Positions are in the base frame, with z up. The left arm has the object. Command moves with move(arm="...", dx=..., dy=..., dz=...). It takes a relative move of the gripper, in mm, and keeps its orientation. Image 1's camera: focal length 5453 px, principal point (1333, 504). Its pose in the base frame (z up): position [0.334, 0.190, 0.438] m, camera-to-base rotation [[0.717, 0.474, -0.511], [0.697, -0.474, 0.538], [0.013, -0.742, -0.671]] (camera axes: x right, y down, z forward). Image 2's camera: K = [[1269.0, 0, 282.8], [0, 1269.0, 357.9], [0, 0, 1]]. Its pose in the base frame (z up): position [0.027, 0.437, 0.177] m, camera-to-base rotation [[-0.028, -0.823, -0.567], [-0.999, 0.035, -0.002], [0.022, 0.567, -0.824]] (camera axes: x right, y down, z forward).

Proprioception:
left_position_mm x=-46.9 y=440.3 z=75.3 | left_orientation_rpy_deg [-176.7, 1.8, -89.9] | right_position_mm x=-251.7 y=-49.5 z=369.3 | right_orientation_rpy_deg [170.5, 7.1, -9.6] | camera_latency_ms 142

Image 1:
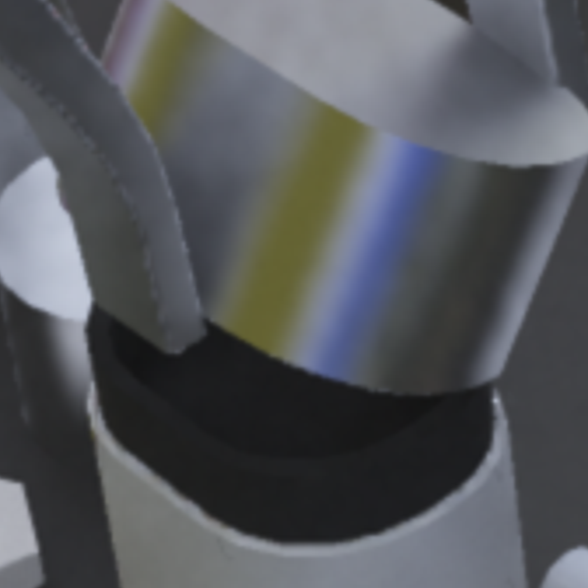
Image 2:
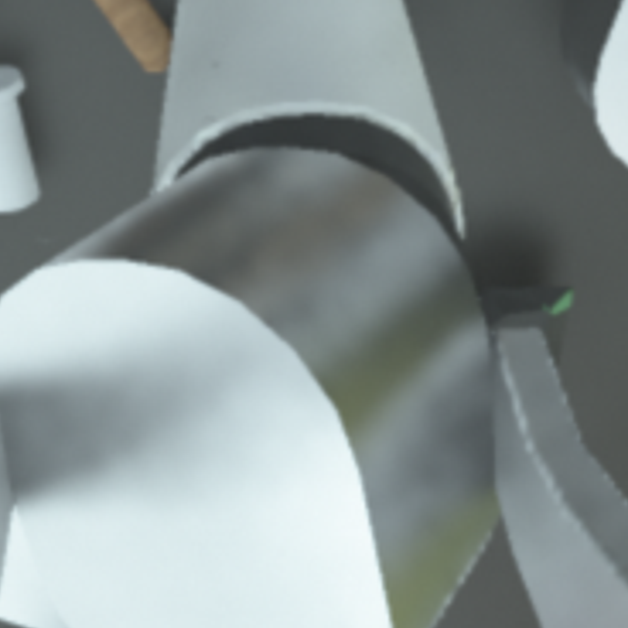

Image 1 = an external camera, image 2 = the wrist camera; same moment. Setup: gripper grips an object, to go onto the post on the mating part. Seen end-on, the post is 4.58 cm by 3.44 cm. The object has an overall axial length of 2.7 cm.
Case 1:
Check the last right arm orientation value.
[170.5, 7.1, -9.6]
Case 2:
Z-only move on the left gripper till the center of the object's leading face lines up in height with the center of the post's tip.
move(arm="left", dx=0.0, dy=0.0, dz=-11.3)
